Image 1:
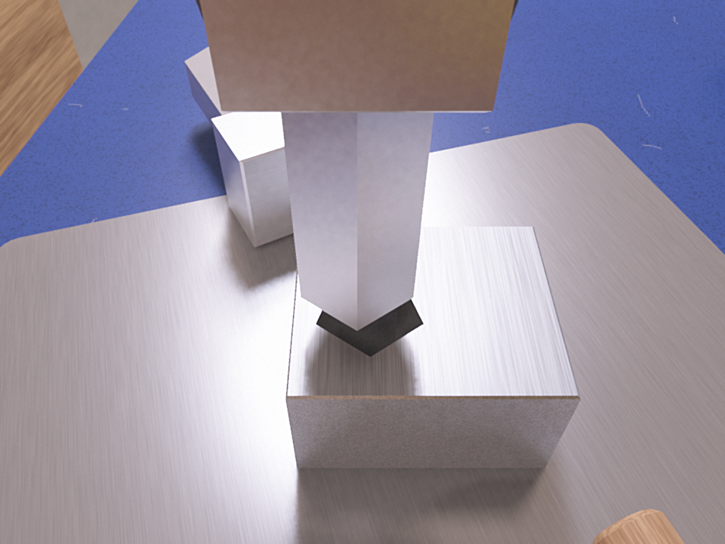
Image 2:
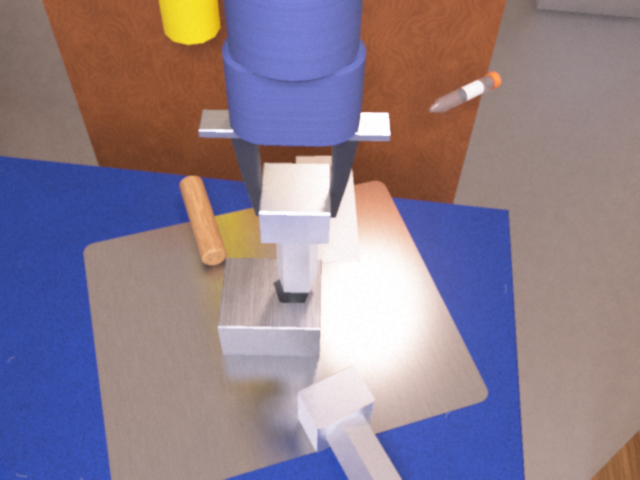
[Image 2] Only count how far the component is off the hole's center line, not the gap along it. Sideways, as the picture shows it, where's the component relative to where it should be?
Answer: Too far right

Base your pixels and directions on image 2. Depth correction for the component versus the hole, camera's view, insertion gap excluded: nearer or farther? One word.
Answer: nearer
